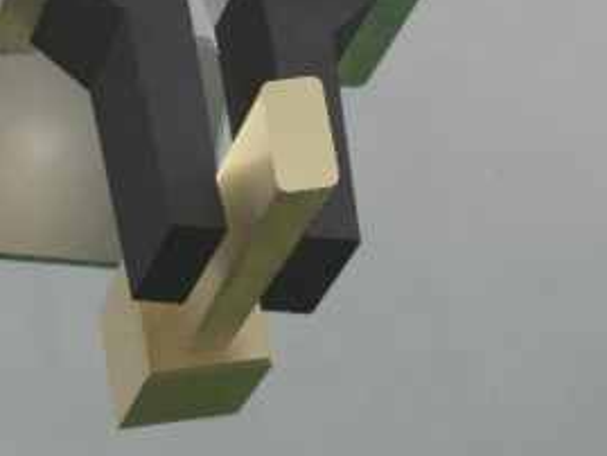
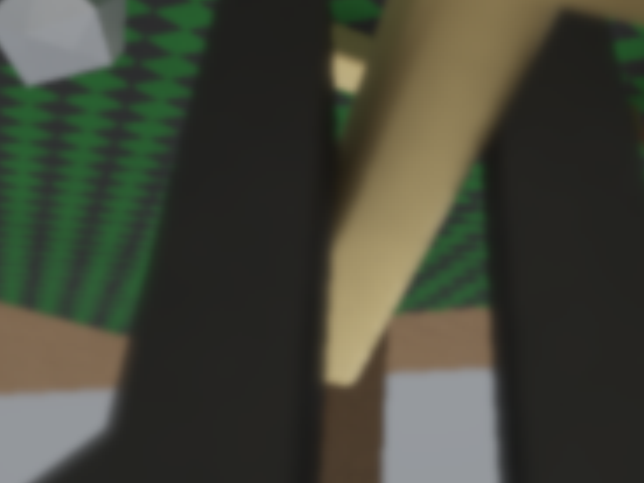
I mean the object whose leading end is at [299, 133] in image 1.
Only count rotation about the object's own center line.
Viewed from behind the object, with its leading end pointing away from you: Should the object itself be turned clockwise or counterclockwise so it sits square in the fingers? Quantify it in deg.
Counterclockwise, 9°
